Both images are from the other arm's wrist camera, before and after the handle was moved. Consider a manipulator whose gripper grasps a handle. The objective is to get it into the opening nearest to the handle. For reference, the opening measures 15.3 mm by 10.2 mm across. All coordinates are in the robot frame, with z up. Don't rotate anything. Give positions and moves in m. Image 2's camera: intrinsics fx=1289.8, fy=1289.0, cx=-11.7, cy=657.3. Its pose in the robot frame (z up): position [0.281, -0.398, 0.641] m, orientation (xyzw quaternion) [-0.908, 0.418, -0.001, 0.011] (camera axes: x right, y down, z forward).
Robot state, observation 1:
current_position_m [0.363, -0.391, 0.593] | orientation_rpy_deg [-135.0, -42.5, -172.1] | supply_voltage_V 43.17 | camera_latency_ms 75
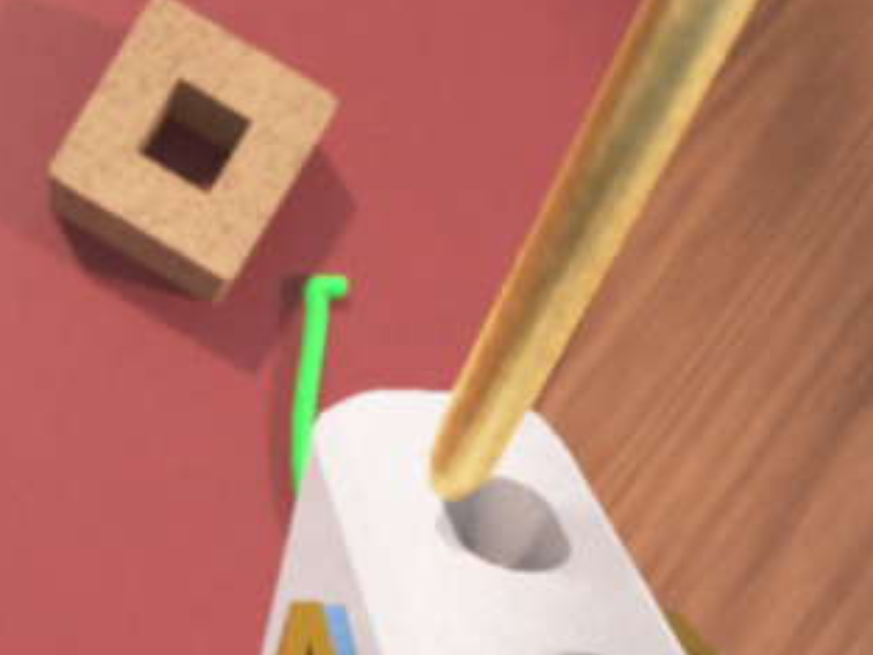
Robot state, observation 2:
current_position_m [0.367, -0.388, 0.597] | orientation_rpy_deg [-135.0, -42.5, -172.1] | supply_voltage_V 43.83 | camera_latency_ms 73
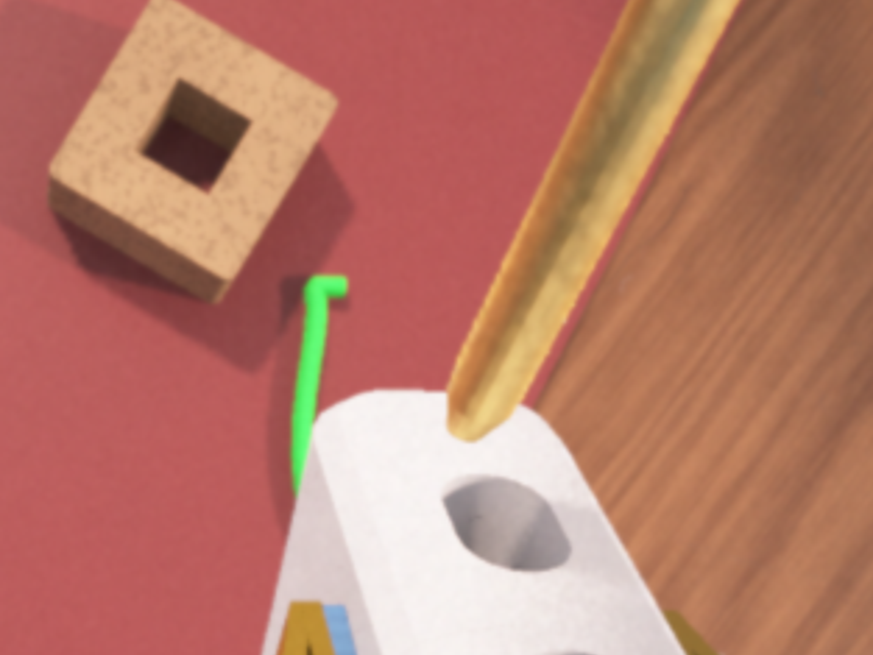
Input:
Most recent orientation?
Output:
[-135.0, -42.5, -172.1]

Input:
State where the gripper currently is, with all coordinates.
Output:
[0.367, -0.388, 0.597]
